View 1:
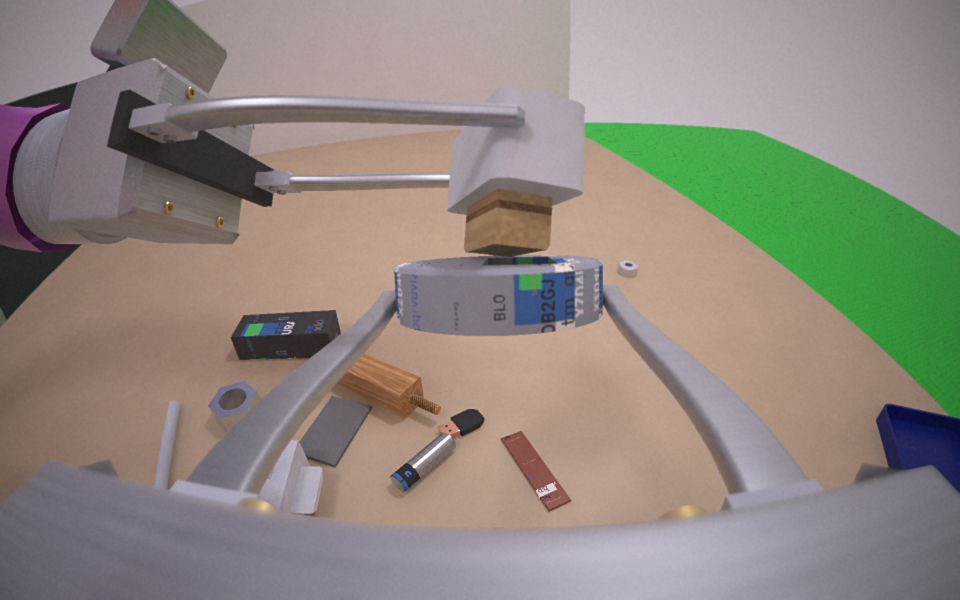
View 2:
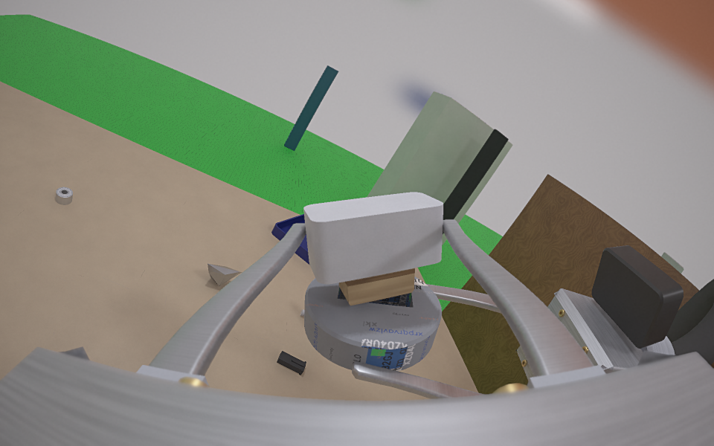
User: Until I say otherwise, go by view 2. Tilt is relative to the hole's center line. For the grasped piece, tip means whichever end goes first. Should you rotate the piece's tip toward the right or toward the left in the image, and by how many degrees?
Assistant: Toward the left, 10°
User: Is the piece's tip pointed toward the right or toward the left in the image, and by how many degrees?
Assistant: Toward the right, 10°
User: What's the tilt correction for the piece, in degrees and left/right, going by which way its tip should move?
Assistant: 10° left
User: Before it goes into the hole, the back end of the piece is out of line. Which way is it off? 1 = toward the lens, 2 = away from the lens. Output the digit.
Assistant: 2
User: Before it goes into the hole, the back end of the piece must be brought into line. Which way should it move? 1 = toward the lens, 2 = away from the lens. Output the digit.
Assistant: 1
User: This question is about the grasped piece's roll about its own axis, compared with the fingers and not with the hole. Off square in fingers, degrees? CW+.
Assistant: -21°
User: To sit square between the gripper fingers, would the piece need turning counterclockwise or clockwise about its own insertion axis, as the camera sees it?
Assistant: Clockwise
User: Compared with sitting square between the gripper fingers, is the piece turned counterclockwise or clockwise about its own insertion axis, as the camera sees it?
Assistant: Counterclockwise
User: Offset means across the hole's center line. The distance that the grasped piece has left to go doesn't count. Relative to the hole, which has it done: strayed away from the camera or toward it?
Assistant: toward
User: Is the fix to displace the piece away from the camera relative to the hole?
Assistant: Yes
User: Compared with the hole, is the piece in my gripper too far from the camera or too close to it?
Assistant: It's too close to the camera.
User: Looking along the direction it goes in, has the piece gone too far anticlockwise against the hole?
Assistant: Yes
